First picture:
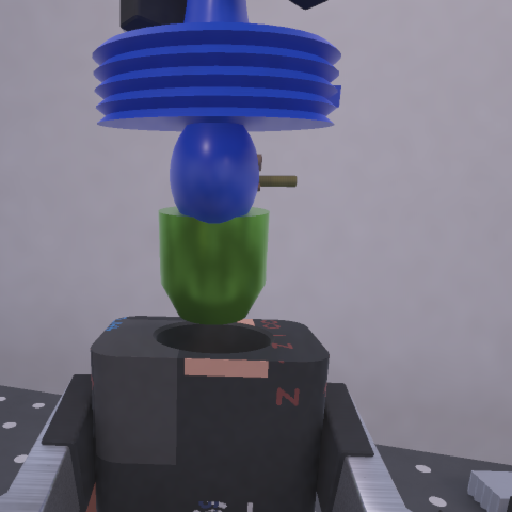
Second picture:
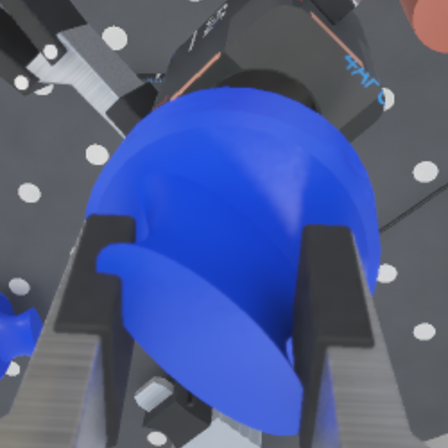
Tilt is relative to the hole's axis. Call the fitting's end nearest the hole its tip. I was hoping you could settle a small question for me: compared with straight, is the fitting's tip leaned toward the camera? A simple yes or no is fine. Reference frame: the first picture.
No
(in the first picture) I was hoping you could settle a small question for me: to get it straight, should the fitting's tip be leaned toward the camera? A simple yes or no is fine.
Yes
